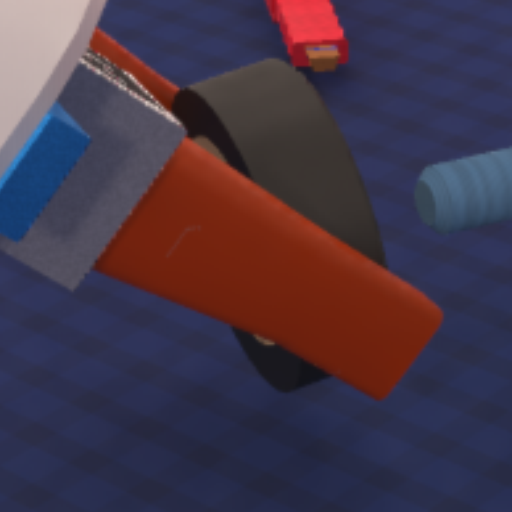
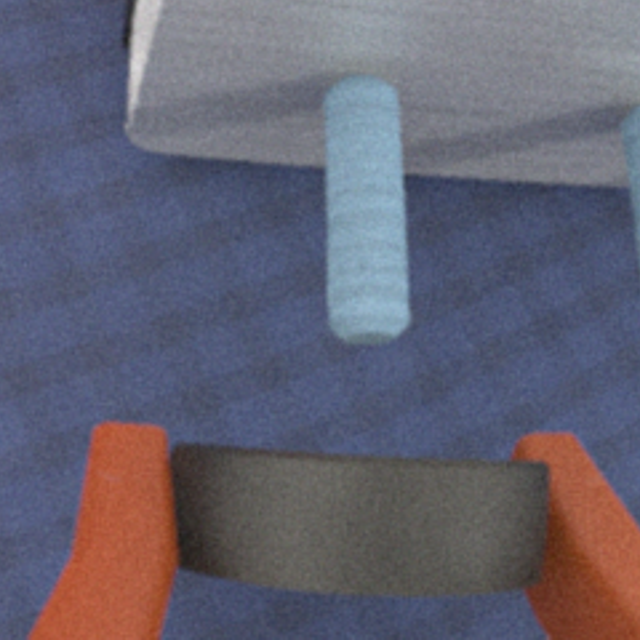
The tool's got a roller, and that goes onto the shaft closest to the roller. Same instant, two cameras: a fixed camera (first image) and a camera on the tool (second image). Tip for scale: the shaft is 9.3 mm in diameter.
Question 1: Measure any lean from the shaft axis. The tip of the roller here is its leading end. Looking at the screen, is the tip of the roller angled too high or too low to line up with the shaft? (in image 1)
Too high
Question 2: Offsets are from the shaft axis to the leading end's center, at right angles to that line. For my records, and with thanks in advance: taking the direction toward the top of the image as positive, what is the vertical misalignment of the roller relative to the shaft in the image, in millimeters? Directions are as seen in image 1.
+2 mm
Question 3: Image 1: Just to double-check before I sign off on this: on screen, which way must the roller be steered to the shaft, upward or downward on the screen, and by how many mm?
Downward, 2 mm
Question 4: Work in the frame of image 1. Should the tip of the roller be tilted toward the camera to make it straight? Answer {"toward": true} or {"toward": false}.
{"toward": false}
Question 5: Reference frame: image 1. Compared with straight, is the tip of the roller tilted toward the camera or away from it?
The tip is tilted 6° toward the camera.
